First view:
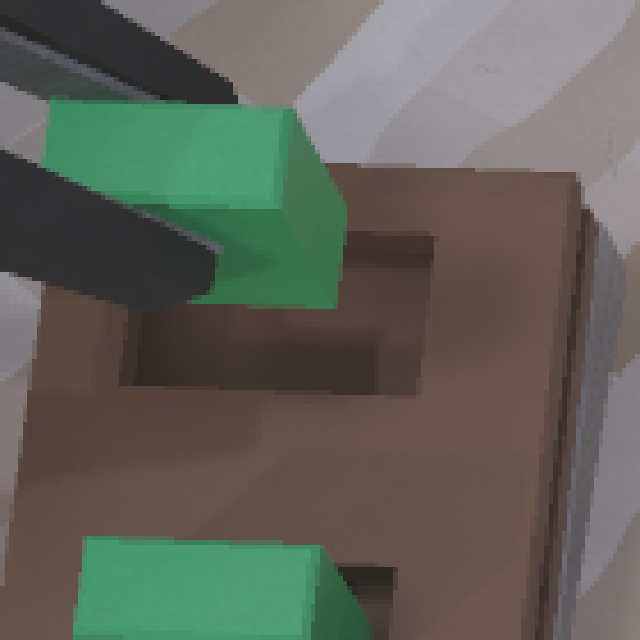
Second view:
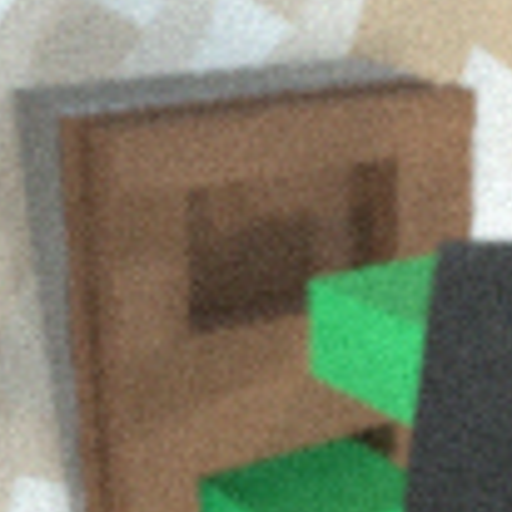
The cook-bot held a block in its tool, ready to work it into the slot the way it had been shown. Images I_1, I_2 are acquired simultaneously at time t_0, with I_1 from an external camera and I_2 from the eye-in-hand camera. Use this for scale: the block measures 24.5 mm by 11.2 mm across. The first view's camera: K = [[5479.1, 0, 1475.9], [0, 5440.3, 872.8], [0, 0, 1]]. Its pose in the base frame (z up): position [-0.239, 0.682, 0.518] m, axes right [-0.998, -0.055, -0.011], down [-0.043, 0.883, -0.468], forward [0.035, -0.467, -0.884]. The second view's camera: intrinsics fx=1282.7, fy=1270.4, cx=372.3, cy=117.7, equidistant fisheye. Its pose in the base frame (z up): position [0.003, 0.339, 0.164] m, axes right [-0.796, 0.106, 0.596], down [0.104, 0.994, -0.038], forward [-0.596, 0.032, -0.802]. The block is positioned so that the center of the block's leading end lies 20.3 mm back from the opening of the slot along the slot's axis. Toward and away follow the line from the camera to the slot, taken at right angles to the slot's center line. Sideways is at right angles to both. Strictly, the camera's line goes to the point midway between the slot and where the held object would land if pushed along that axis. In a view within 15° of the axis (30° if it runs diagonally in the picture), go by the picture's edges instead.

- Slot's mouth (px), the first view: [277, 309]
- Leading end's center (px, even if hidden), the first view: [227, 257]
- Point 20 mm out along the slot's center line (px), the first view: [233, 234]
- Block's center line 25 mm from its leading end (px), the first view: [167, 157]
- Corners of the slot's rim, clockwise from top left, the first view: [140, 223], [436, 235], [416, 397], [118, 385]
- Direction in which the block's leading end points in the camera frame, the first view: [0.02, 0.29, 0.96]
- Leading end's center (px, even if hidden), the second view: [393, 305]
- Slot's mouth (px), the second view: [297, 244]
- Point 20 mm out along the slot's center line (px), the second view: [394, 282]
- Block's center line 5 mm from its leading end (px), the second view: [420, 316]
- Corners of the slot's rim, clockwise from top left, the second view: [185, 189], [397, 157], [396, 291], [190, 337]
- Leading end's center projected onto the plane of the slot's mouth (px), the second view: [296, 264]
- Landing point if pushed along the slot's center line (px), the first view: [272, 333]

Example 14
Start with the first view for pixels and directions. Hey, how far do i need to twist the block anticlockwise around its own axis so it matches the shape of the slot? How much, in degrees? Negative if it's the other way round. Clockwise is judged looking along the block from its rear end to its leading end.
0

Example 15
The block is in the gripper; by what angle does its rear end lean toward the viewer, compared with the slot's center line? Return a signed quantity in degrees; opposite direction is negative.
0

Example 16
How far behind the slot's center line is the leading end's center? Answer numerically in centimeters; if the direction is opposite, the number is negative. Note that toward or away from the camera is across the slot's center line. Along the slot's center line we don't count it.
-0.21

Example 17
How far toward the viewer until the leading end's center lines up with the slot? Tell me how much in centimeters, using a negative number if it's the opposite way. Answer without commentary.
-0.21
